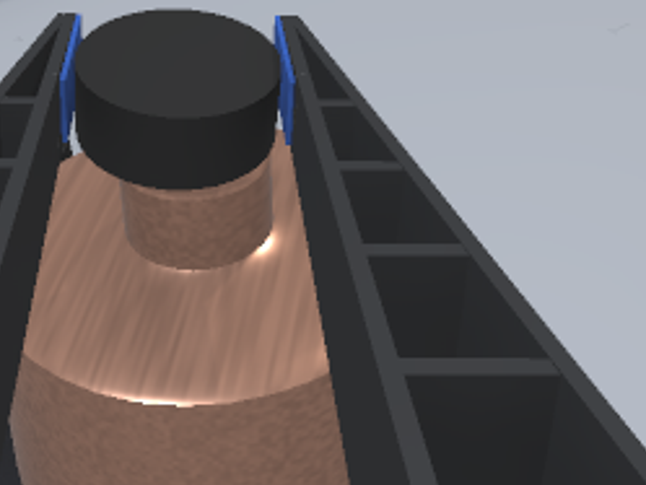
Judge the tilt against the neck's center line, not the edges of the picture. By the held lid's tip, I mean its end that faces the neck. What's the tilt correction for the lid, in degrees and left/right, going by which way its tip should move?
6° right

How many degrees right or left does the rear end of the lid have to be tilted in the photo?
6° left.

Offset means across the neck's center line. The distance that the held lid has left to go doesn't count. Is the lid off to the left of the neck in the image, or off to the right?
It's off to the left.

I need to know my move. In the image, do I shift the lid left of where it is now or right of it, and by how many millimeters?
Right of it, 2.4 mm

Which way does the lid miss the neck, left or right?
left

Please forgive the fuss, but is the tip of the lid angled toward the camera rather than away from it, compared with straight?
No

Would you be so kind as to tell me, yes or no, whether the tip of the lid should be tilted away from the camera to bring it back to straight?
No

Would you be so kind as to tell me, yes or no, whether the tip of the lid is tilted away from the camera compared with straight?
Yes

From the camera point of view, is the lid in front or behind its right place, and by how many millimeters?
In front, 8.6 mm

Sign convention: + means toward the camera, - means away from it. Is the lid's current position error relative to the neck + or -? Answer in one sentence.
The error is +.

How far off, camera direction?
8.6 mm too close to the camera.
